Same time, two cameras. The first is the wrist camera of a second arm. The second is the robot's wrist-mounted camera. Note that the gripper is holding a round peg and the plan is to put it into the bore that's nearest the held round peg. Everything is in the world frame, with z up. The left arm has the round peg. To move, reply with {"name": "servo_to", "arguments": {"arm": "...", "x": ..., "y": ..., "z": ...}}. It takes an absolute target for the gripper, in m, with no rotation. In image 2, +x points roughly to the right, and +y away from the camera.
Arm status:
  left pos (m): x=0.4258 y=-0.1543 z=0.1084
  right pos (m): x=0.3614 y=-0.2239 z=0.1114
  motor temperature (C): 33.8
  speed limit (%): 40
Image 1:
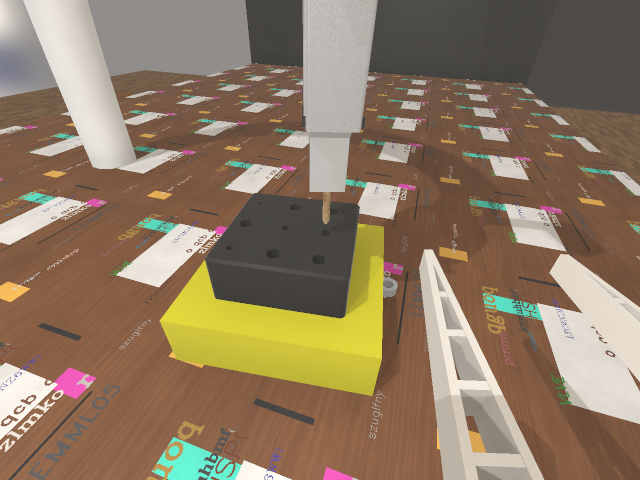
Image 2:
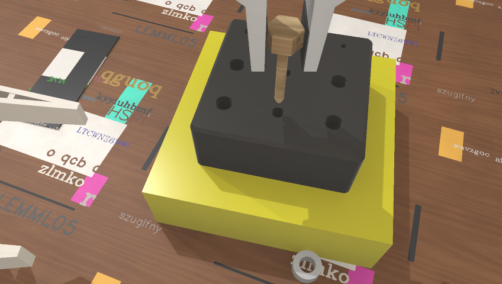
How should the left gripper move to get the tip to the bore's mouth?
{"name": "servo_to", "arguments": {"arm": "left", "x": 0.4258, "y": -0.1549, "z": 0.1009}}
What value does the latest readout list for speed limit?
40%
